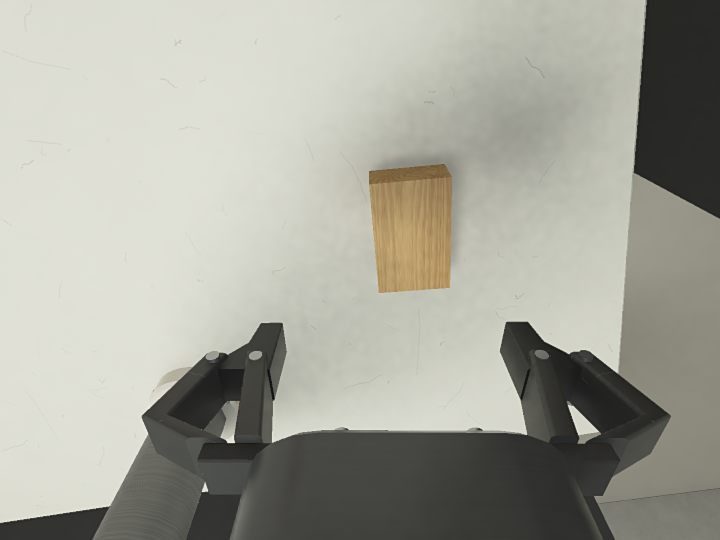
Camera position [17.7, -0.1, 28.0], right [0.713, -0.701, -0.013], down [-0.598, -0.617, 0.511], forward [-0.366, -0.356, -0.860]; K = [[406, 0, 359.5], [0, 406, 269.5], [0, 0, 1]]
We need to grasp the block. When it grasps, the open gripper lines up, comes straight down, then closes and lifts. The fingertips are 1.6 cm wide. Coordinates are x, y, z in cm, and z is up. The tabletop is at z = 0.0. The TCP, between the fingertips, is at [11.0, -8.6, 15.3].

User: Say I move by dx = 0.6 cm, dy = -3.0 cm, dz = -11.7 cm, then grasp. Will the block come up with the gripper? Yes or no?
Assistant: No
